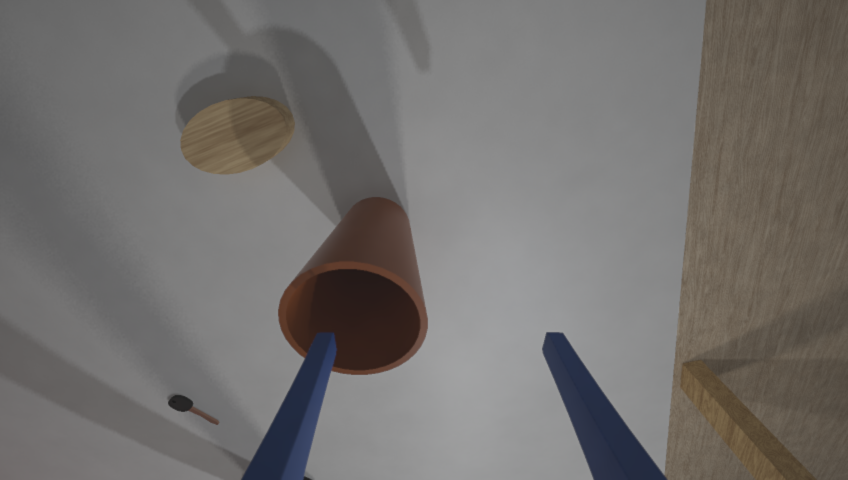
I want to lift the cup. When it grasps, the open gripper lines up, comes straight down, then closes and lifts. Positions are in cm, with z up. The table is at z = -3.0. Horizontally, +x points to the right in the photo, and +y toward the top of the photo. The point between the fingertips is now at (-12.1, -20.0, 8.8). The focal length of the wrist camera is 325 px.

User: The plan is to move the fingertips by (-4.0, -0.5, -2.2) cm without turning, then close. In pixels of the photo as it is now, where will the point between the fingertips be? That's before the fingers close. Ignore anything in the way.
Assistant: (353, 316)

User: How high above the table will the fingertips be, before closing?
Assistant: 9.6 cm

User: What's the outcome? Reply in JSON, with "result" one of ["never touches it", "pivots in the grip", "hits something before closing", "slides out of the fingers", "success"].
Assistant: {"result": "success"}
